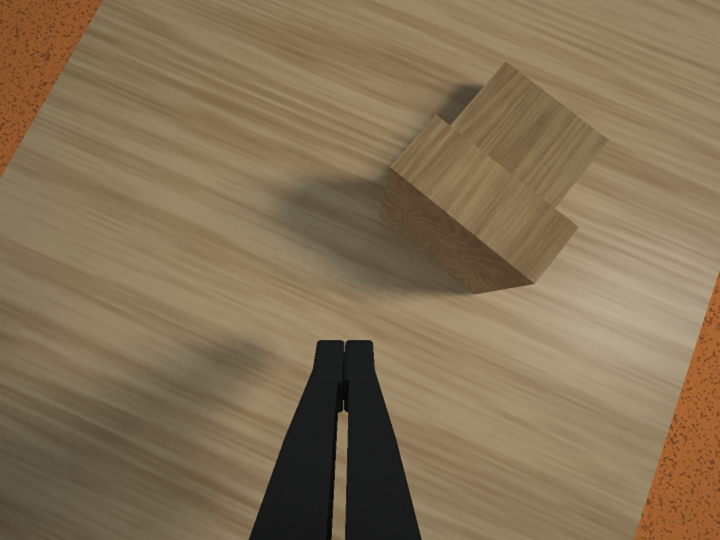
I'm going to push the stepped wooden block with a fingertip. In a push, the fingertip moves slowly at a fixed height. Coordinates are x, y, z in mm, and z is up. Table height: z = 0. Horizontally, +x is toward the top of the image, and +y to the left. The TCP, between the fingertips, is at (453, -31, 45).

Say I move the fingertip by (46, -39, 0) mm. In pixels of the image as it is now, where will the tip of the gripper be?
(468, 208)

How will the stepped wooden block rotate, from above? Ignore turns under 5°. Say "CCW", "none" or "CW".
none
